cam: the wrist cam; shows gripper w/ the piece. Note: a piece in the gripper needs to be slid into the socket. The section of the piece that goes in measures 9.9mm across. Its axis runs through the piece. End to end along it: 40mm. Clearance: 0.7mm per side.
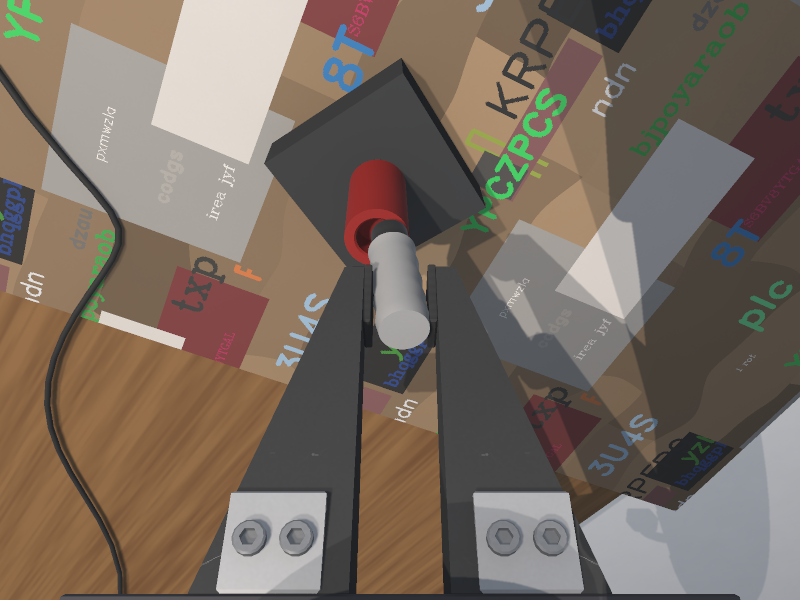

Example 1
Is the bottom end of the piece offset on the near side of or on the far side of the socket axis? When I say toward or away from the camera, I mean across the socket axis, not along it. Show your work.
Leading end at (389,234), socket at (376,238)
Gap along the axis ≈ 1.0 mm
Pushed straight in, it lands at (389,232)
Its miss has a component of 5.9 px to the near side
Scale that way ≈ 3.26 px/mm
Offset = 5.9 / 3.26 = 1.8 mm
Answer: near side

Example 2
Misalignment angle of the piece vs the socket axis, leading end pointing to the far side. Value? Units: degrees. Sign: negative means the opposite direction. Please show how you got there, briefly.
Leading end at (389,234)
30 mm back along its center line: (400,303)
If it were straight, that would be at (390,296)
The difference has a component of 7.2 px to the far side
At about 3.57 px/mm, that's 7.2 / 3.57 = 2.0 mm
Its tail end leans asin(2.0 / 30) = 4° that way, so its leading end points to the near side
Answer: -4

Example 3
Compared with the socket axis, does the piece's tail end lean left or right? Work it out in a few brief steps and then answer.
Leading end at (389,234)
30 mm back along its center line: (400,303)
If it were straight, that would be at (390,296)
The difference has a component of 9.9 px right
At about 4.32 px/mm, that's 9.9 / 4.32 = 2.3 mm
Its tail end leans asin(2.3 / 30) = 4° that way, so its leading end points left
Answer: right
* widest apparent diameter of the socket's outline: 42 px
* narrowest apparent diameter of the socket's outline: 36 px
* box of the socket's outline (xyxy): [356, 219, 397, 256]
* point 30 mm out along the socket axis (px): (375,300)
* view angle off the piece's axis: 33 degrees
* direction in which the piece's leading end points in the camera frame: [-0.10, -0.61, 0.78]
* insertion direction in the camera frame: [-0.02, -0.56, 0.83]
